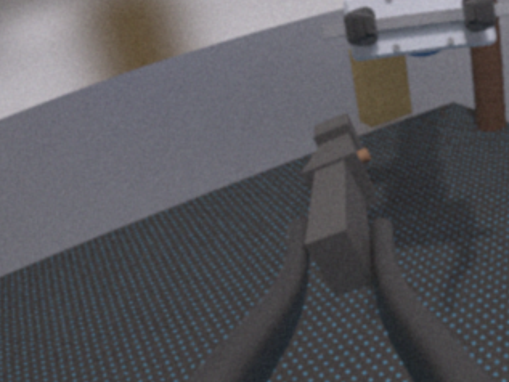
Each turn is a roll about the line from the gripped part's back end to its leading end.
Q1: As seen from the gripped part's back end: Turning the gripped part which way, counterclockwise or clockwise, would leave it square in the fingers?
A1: Clockwise

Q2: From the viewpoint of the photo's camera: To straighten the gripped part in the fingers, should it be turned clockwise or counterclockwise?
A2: Clockwise

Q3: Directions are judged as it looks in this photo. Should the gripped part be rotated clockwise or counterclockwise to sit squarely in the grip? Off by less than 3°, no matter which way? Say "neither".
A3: Clockwise

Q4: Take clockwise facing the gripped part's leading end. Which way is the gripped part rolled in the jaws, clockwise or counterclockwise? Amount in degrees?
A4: 23.7° clockwise
